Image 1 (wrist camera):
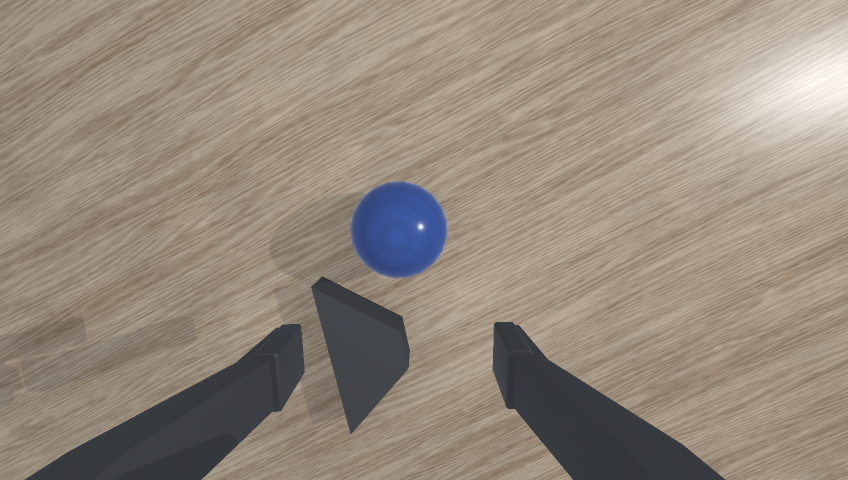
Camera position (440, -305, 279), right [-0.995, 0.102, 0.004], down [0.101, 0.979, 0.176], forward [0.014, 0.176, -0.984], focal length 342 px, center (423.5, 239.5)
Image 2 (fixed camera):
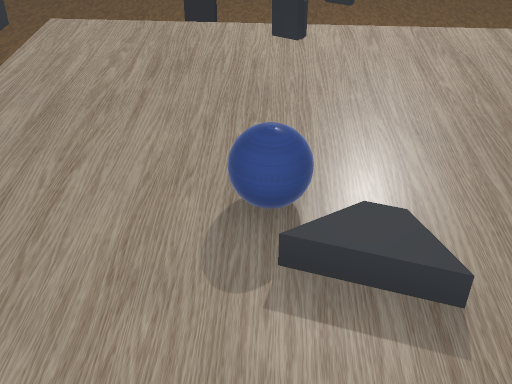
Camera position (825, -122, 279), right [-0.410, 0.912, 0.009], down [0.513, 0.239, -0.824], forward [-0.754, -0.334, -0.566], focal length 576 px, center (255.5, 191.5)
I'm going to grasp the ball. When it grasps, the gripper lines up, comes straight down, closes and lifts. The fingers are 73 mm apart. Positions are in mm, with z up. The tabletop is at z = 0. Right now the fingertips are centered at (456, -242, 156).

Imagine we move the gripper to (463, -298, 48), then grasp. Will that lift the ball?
No

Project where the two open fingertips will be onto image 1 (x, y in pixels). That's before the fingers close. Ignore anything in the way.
(335, 192) and (444, 191)

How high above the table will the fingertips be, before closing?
48 mm

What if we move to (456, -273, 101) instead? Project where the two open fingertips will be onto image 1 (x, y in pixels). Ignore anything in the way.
(329, 243) and (467, 241)

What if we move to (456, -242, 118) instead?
(329, 311) and (476, 309)

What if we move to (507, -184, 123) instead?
(245, 430) and (387, 429)

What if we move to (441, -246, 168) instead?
(331, 350) and (540, 348)
